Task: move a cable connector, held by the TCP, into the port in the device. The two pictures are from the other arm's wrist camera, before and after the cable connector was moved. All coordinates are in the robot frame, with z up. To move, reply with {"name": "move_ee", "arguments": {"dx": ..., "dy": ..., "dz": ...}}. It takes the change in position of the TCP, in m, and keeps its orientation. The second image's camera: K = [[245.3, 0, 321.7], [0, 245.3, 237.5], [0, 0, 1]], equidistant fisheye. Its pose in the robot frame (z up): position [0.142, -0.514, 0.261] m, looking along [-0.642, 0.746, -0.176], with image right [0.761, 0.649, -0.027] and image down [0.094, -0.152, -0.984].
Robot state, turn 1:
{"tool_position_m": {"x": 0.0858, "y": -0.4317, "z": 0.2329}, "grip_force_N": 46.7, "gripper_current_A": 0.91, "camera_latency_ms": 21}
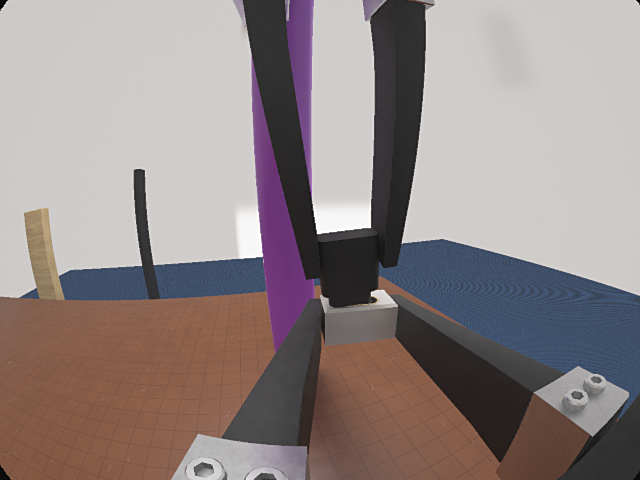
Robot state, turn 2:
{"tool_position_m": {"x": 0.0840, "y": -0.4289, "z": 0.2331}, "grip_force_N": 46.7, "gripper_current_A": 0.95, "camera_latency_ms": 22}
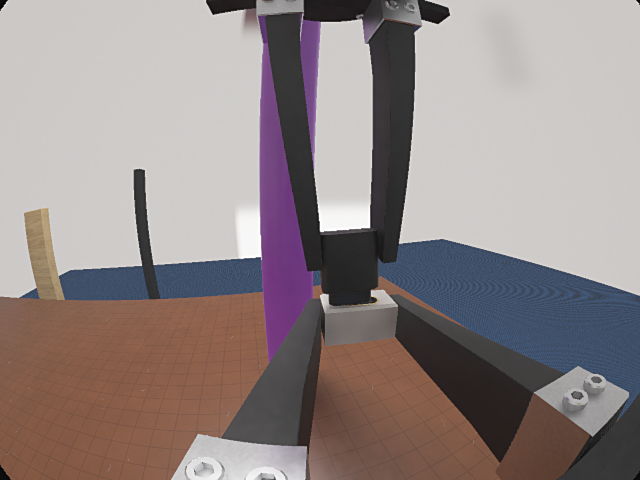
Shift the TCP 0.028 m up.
{"name": "move_ee", "arguments": {"dx": 0.0000, "dy": 0.0000, "dz": 0.0280}}
